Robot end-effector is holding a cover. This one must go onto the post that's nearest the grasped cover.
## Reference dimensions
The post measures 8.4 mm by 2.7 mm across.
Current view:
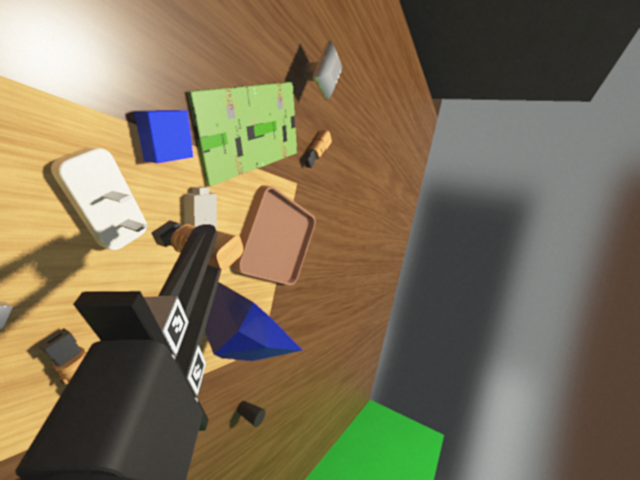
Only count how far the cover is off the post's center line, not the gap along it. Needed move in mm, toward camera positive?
1.6 mm
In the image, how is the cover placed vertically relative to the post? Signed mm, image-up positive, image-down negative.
+2.1 mm
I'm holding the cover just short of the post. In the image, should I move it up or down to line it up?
down
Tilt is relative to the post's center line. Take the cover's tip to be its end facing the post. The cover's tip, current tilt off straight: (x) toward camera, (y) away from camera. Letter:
x
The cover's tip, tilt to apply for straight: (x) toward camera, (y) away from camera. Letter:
y
